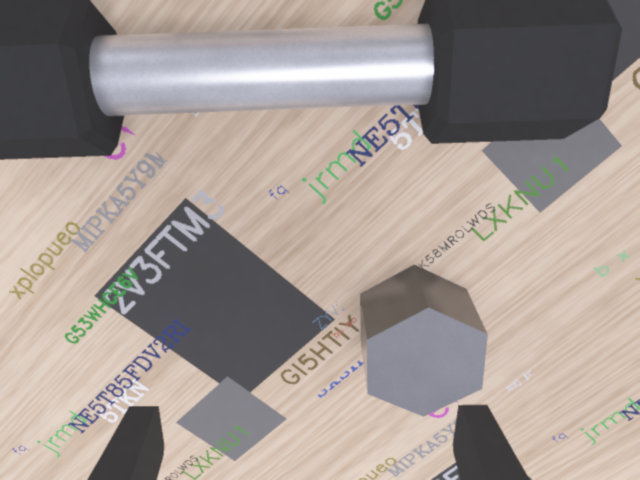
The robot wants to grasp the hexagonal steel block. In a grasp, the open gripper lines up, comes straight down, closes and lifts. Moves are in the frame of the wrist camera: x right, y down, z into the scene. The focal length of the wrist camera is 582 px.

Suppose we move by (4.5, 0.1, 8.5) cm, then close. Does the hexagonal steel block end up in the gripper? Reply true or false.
true

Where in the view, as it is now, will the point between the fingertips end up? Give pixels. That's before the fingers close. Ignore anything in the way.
(429, 357)
